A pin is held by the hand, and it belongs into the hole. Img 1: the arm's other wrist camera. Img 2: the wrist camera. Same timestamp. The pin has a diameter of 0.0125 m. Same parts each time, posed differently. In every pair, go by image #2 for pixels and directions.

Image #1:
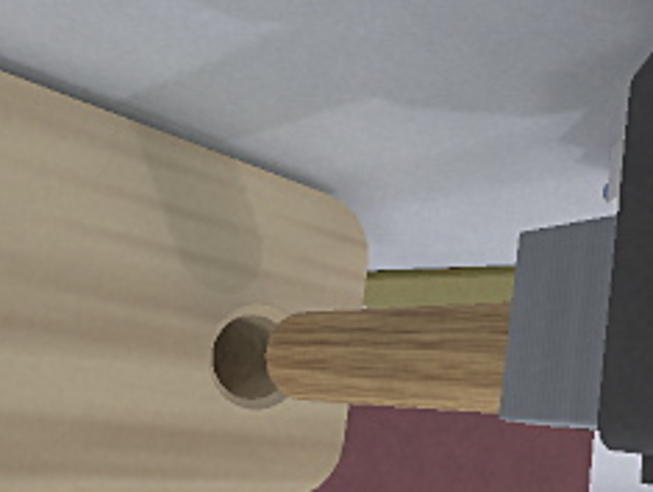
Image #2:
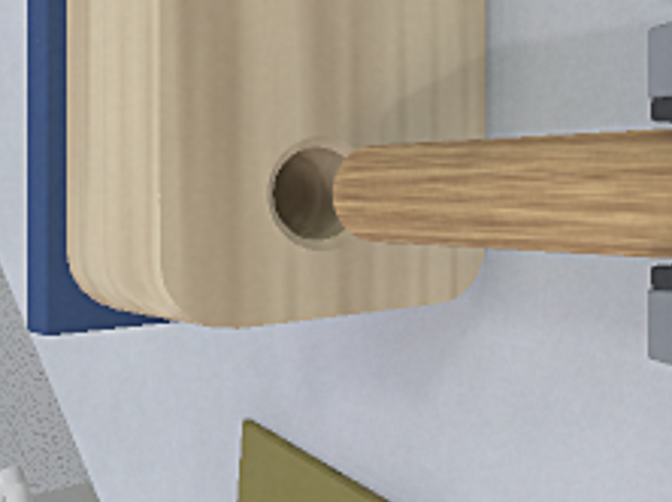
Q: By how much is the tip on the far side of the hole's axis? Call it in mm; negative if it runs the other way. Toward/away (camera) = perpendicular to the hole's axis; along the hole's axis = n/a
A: 0
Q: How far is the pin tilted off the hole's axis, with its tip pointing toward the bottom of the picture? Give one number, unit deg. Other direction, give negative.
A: 0
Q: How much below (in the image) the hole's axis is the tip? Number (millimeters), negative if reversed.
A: 0
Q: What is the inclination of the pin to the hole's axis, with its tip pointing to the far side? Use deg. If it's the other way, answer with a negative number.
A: 0

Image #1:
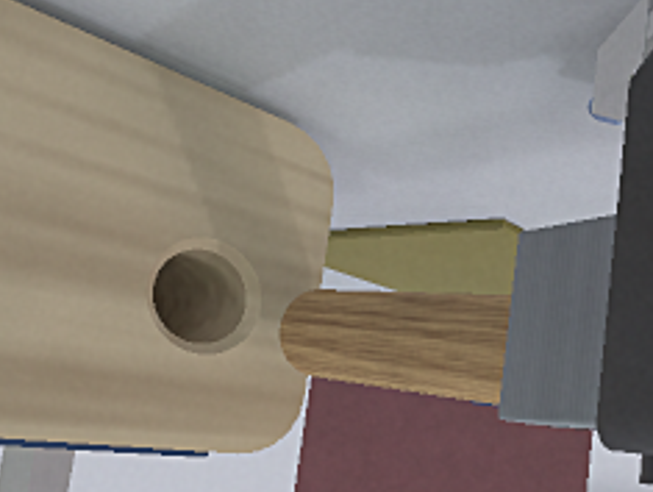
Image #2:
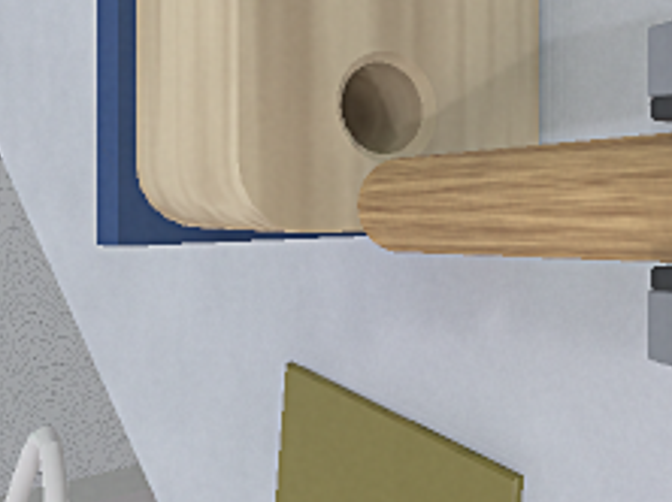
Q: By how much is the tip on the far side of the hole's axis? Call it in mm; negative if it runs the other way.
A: -4
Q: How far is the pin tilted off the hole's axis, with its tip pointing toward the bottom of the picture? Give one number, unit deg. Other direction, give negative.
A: +2
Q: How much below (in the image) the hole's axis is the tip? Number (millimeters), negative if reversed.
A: +13
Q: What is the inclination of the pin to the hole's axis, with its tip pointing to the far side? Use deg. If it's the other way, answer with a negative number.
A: +4
